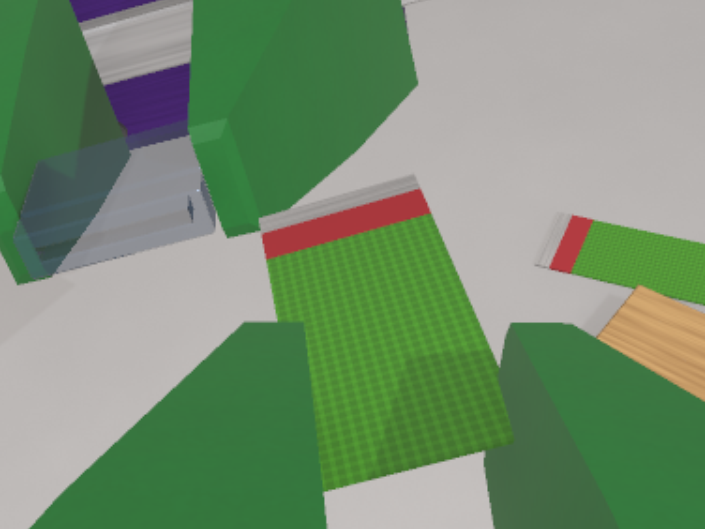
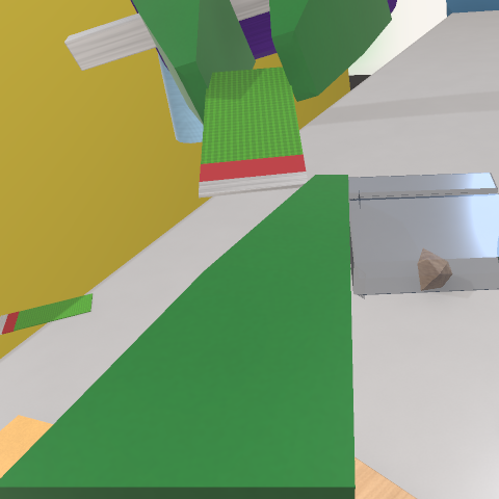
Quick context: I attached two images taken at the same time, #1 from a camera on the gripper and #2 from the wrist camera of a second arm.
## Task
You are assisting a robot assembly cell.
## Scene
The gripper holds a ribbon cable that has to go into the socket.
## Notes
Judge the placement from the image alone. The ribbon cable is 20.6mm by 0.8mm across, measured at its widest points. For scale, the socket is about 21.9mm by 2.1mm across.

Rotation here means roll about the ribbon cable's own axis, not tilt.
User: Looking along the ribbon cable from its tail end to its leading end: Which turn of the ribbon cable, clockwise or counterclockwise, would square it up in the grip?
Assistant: clockwise
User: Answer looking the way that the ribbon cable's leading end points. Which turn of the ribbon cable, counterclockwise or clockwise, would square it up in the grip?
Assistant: clockwise
